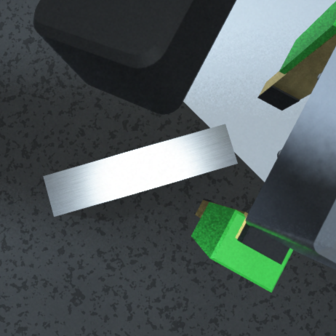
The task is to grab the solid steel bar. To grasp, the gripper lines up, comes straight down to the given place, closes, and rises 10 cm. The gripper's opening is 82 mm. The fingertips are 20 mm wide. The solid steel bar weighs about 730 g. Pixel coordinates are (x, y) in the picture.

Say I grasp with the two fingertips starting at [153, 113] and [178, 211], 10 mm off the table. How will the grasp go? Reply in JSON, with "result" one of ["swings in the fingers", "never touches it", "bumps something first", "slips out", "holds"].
{"result": "holds"}
